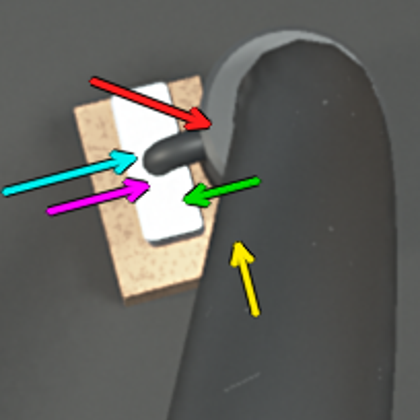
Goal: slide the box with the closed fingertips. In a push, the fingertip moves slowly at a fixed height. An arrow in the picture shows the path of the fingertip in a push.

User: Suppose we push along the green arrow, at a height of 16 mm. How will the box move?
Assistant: It slides along with almost no turn.
